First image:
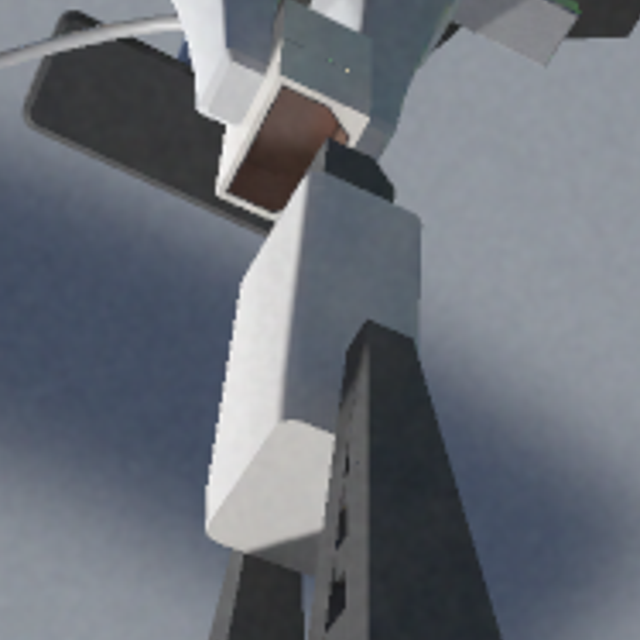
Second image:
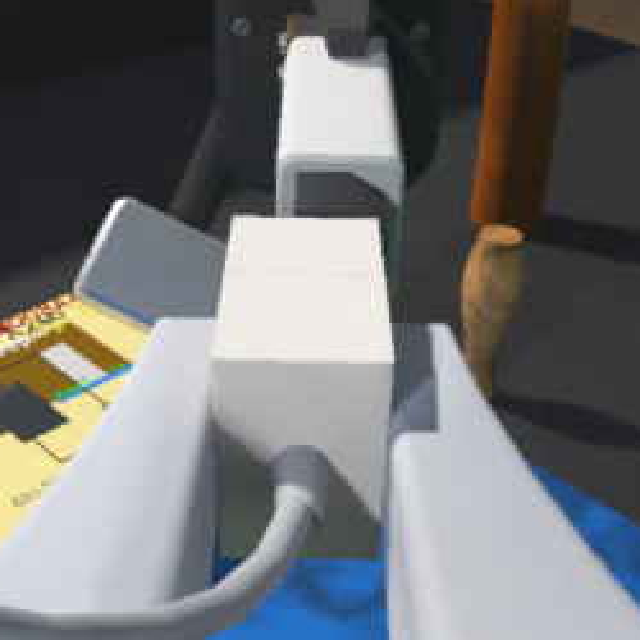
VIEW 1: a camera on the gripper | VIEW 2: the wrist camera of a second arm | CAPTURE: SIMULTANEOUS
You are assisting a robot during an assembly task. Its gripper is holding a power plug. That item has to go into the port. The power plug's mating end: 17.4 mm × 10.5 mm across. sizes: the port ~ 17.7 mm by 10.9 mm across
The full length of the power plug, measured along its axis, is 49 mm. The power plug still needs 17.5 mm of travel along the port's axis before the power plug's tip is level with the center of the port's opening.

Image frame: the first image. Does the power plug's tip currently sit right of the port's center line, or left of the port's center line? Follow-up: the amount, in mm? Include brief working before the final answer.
Tip at [334, 205], port at [291, 157]
Gap along the axis ≈ 17.5 mm
Pushed straight in, it lands at [337, 135]
Its miss has a component of 44.6 px right
Scale that way ≈ 7.46 px/mm
Offset = 44.6 / 7.46 = 6.0 mm
=> 6.0 mm right
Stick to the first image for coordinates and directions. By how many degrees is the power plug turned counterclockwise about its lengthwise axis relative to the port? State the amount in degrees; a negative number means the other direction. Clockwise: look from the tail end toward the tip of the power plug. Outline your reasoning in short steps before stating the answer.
Across its tip, its midline runs from [296, 188] to [371, 222]
Matched to the port, that would run from [296, 188] to [371, 222]
So it's rolled about 0°
=> 0
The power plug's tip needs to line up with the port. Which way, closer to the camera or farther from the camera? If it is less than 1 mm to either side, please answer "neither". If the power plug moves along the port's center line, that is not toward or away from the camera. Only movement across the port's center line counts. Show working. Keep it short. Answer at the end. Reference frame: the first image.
Tip at [334, 205], port at [291, 157]
Gap along the axis ≈ 17.5 mm
Pushed straight in, it lands at [337, 135]
Its miss has a component of 25.0 px closer to the camera
Scale that way ≈ 6.64 px/mm
Offset = 25.0 / 6.64 = 3.8 mm
=> farther
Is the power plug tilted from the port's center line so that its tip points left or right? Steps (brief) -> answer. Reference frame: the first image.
Tip at [334, 205]
30 mm back along its center line: [318, 370]
If it were straight, that would be at [328, 353]
The difference has a component of 8.7 px left
At about 9.23 px/mm, that's 8.7 / 9.23 = 0.9 mm
Its tail end leans asin(0.9 / 30) = 2° that way, so its tip points right
=> right
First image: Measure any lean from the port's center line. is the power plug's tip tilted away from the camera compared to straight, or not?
no
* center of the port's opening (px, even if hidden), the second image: [303, 311]
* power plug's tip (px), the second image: [339, 277]
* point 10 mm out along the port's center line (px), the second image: [304, 263]
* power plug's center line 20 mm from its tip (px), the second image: [337, 191]
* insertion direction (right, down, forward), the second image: [0.01, 0.43, -0.90]
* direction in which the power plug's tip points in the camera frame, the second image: [0.00, 0.51, -0.86]
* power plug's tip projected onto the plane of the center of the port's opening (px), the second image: [342, 362]
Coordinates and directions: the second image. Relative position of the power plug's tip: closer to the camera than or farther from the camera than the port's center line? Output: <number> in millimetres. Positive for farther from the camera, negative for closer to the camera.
5.9
